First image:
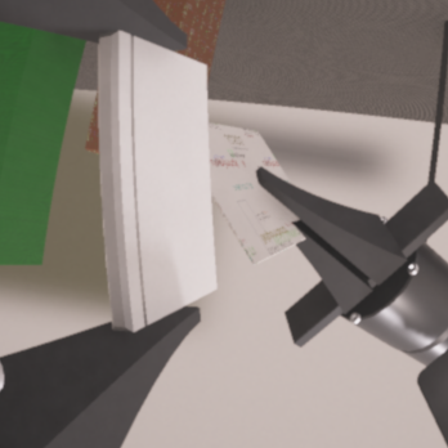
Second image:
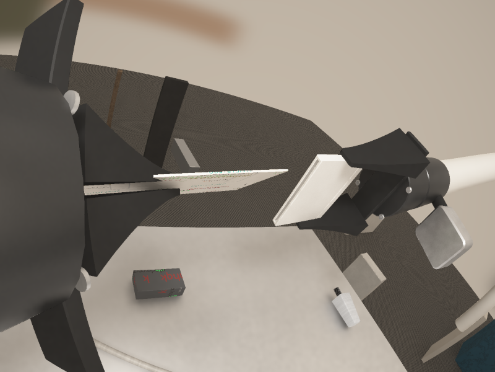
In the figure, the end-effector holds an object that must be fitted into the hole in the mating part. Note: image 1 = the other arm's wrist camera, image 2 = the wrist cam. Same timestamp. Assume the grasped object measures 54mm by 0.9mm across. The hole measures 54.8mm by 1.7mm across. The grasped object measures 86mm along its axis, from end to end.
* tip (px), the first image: [207, 188]

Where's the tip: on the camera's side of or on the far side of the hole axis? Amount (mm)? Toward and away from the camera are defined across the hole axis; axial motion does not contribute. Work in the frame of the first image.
8.8 mm to the far side

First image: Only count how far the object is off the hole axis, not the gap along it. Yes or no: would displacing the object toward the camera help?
Yes

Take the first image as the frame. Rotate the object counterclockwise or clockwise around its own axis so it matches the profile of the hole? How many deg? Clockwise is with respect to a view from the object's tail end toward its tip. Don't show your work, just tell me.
31 deg counterclockwise

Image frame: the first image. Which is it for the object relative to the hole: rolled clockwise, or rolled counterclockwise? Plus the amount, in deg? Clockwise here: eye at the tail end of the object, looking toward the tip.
31 deg clockwise
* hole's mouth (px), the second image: [293, 194]
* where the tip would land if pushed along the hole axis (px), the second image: [289, 179]
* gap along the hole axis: 21.3 mm
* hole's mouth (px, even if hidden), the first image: [202, 177]
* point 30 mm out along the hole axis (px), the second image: [247, 199]
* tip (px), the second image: [258, 181]
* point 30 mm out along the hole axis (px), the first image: [243, 175]
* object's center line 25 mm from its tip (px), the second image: [213, 184]
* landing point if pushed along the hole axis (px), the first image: [173, 191]
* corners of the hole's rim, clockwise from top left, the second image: [316, 159], [317, 162], [275, 222], [274, 219]
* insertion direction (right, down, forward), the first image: [-0.23, 0.01, -0.97]

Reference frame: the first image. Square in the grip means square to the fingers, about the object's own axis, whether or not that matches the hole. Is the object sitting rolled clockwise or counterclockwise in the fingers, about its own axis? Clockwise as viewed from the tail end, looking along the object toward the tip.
counterclockwise
